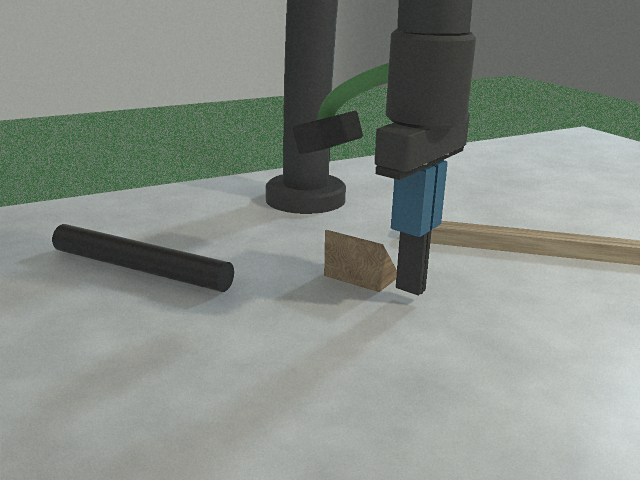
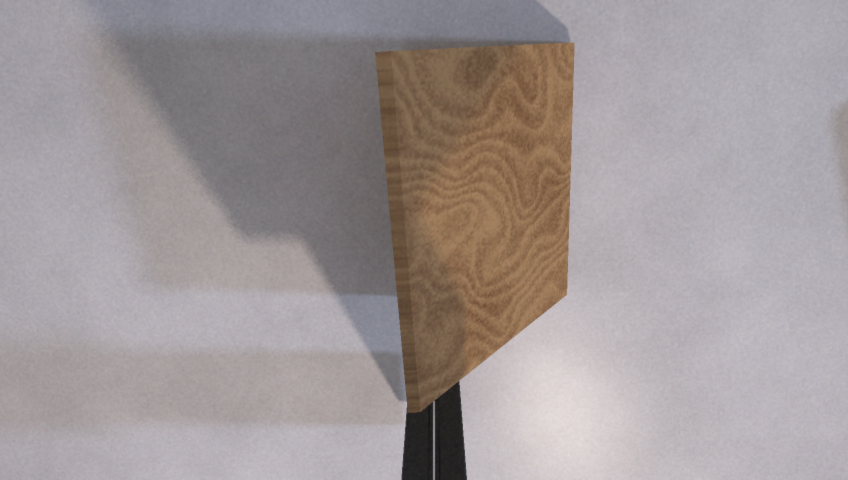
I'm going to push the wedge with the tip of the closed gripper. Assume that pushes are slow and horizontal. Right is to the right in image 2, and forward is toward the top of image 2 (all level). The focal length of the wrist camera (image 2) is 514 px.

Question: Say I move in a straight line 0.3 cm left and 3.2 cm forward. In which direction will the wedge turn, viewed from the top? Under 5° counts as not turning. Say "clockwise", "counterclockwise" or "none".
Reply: clockwise

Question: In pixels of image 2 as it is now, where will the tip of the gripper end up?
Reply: (419, 289)

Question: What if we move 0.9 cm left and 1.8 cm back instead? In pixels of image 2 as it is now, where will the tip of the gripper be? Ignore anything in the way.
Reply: (396, 471)
